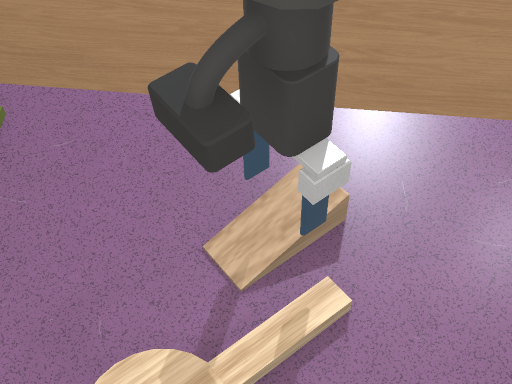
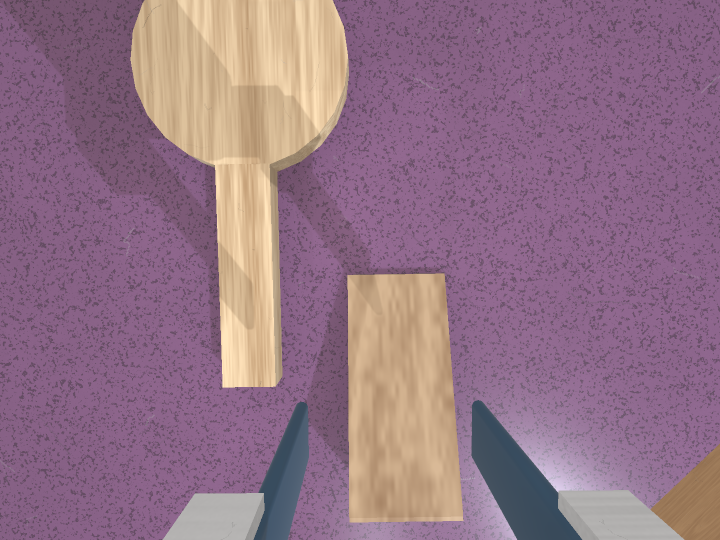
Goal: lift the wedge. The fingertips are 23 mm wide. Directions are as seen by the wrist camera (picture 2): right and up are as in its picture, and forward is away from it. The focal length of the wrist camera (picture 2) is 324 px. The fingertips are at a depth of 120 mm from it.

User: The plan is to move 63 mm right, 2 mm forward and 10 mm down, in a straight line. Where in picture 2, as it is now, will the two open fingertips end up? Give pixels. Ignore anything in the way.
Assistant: [477, 455] and [637, 454]

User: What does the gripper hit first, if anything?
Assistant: Nothing
